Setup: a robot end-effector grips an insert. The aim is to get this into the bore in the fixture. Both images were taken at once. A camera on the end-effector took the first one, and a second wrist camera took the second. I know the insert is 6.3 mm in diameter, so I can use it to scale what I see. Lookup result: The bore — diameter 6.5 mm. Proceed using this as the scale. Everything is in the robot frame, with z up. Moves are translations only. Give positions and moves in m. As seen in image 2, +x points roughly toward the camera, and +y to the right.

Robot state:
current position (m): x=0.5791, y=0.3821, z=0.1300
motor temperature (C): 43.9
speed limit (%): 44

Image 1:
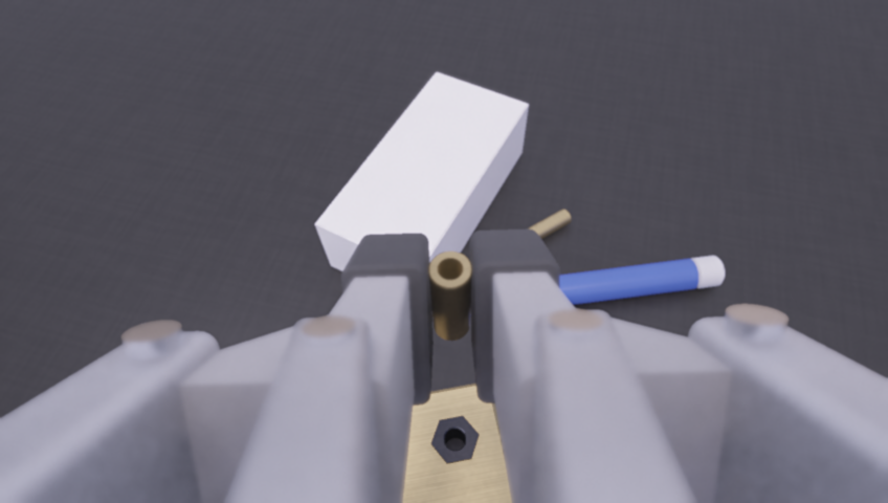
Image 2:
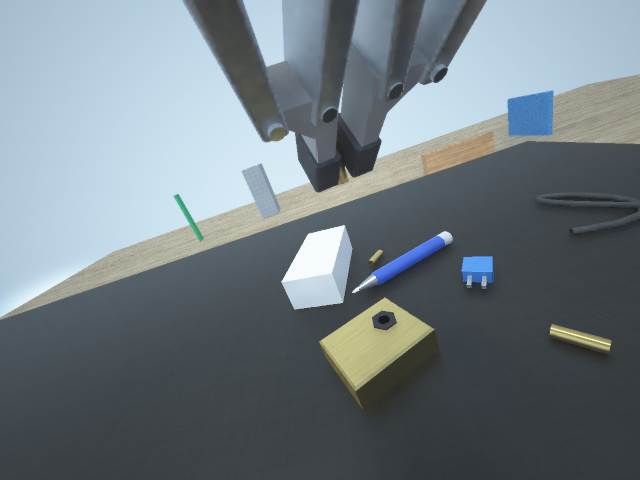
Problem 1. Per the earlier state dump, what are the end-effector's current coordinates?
x=0.5791, y=0.3821, z=0.1300

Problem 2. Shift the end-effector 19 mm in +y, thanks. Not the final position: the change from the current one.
x=0.0000, y=0.0190, z=0.0000
